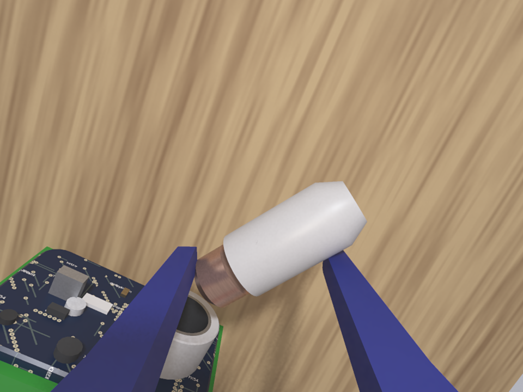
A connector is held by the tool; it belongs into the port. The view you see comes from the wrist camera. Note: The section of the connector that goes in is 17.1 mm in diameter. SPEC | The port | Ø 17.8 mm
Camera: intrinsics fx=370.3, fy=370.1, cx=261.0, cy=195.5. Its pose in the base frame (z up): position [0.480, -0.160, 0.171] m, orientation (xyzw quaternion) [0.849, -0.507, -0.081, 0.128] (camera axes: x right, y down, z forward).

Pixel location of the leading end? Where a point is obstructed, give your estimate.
(205, 285)

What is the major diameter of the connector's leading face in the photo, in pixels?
38

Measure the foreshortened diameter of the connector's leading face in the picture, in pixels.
16

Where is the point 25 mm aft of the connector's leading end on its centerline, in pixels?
(273, 247)

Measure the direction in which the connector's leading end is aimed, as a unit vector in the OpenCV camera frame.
[-0.84, 0.51, 0.19]

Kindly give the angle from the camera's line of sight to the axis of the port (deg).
54

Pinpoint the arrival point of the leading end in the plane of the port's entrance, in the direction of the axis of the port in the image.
(188, 316)

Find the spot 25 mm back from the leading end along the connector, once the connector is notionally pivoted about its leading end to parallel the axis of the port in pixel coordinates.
(242, 220)

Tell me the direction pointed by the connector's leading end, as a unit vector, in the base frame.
[-0.87, 0.48, -0.02]

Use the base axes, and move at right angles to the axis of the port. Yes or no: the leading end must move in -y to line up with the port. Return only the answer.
no

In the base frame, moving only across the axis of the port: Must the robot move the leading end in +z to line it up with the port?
no

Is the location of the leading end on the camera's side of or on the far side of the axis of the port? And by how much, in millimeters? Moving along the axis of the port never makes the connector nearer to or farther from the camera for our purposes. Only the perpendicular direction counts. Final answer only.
0.6 mm to the camera's side

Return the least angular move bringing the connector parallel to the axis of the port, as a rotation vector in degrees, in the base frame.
[0, 1, 29]

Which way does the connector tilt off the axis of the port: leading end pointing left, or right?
left

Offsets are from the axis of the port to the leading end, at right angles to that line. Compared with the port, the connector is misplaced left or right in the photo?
Right

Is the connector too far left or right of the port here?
right

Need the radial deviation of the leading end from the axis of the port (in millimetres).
2.2
